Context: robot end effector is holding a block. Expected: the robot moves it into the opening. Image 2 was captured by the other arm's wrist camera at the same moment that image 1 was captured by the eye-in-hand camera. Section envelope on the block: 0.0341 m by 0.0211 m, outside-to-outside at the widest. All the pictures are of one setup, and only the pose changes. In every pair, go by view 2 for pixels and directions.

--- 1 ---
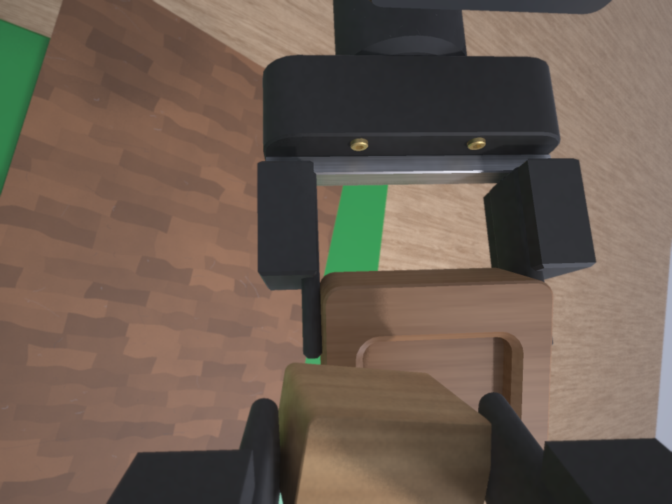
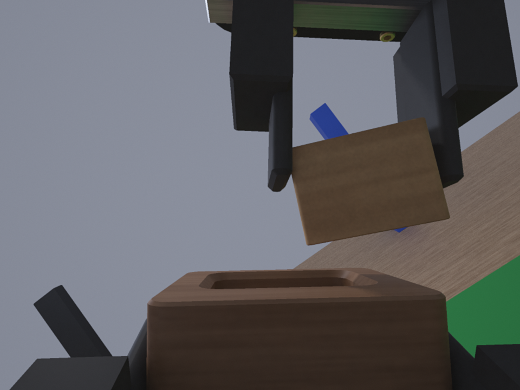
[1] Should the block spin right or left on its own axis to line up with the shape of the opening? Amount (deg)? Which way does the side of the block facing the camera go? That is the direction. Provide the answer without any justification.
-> Right, 11°

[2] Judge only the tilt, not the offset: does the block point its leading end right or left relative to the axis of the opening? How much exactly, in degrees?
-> Right, 10°
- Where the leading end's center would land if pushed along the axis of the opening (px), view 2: (372, 276)
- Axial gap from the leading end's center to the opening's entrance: 12 mm

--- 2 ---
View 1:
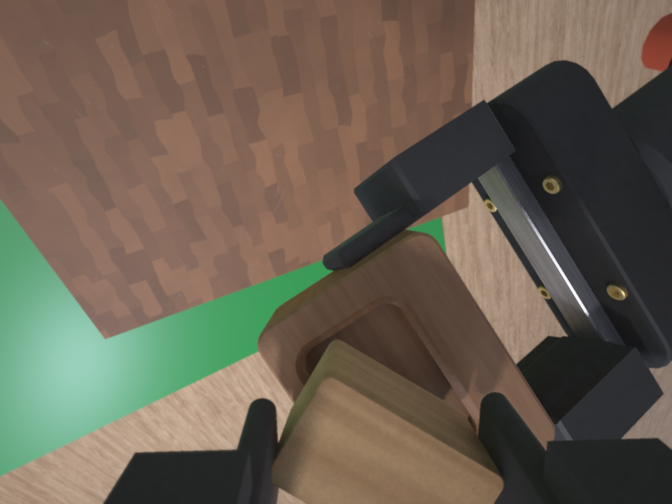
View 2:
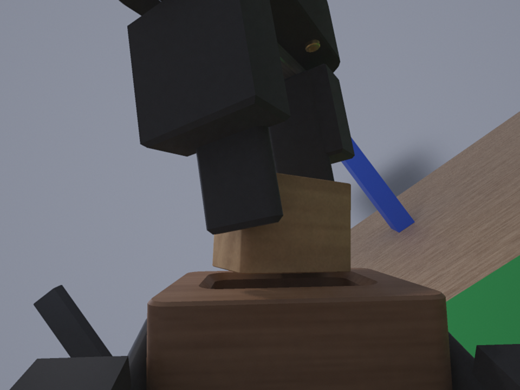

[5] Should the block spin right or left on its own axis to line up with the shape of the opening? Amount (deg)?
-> Left, 27°

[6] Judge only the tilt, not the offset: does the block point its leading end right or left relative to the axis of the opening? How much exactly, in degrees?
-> Left, 3°
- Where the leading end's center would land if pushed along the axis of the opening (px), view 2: (281, 275)
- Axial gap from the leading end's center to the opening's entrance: 2 mm

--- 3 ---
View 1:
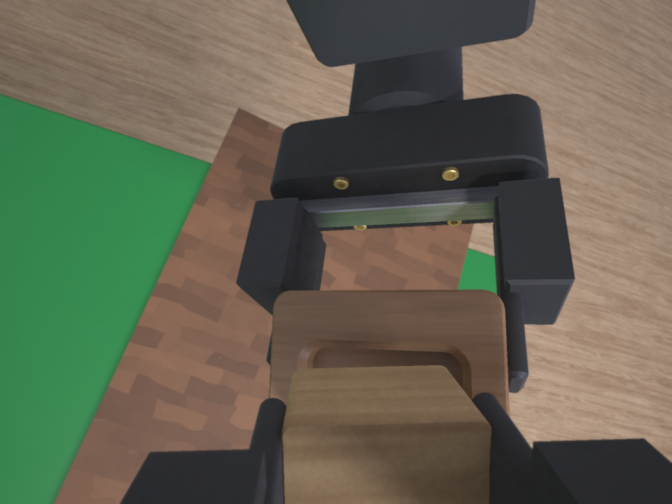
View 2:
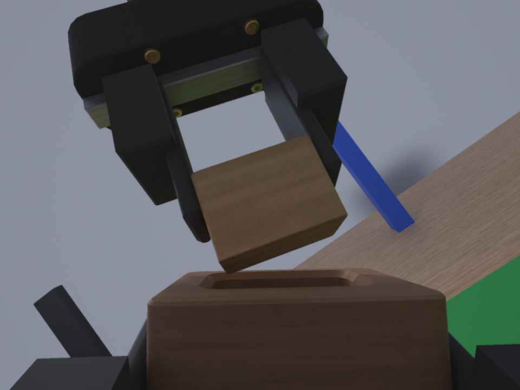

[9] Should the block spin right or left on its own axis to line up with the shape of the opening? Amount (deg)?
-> 0°

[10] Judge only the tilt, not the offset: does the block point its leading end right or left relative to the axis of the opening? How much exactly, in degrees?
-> Right, 20°
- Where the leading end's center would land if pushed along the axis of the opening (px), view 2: (284, 277)
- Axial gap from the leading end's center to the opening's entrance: 8 mm

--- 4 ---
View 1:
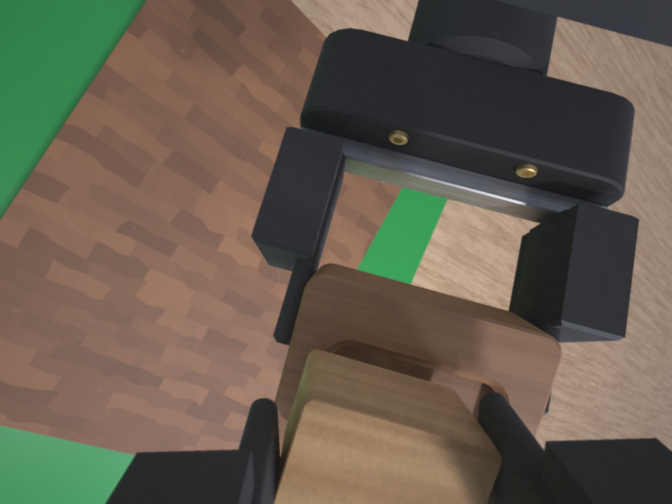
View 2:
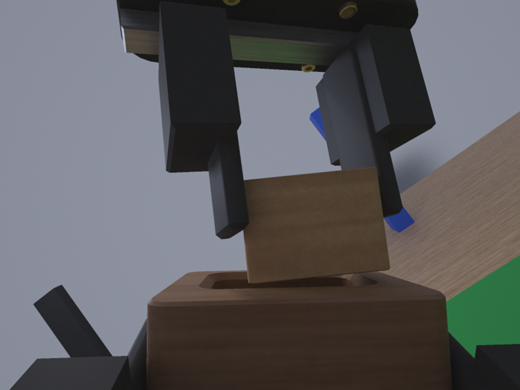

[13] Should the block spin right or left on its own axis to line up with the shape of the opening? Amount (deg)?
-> Right, 2°

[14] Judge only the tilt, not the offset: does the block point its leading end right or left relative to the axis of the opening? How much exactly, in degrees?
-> Right, 5°
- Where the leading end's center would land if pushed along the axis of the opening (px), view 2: (313, 277)
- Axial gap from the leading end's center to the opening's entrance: 2 mm

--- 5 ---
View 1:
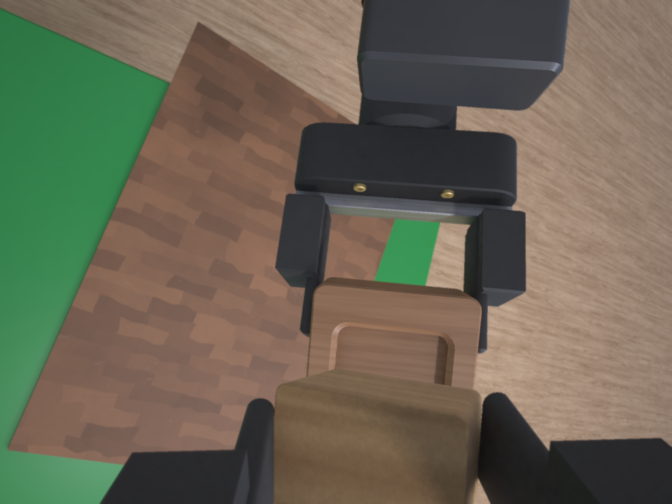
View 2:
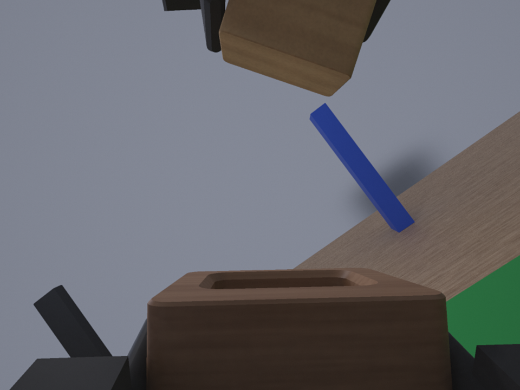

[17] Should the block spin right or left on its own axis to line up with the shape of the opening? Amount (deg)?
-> Left, 2°

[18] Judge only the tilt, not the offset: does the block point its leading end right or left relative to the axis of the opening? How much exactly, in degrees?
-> Left, 19°
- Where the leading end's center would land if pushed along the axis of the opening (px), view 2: (287, 280)
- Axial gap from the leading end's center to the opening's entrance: 56 mm

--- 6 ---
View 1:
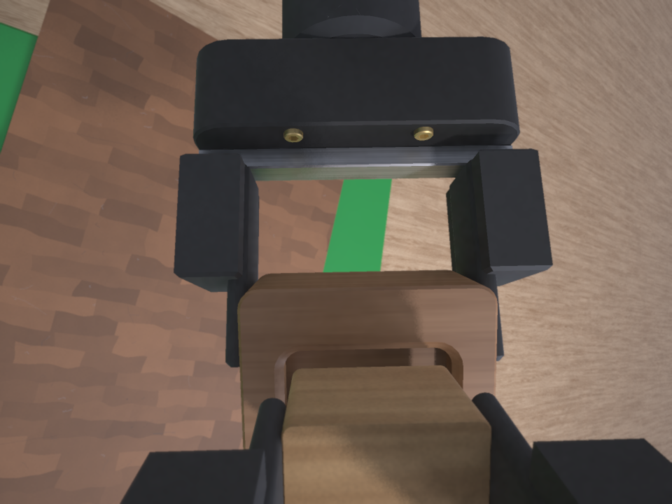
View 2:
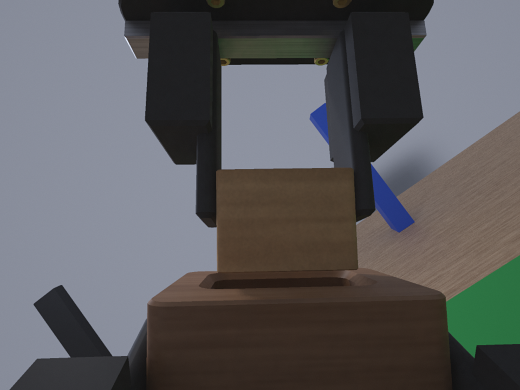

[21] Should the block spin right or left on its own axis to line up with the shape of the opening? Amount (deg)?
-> 0°

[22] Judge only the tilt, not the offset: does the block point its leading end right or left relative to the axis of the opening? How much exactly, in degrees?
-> 0°
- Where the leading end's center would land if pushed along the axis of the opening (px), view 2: (284, 277)
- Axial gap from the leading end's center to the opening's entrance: 3 mm
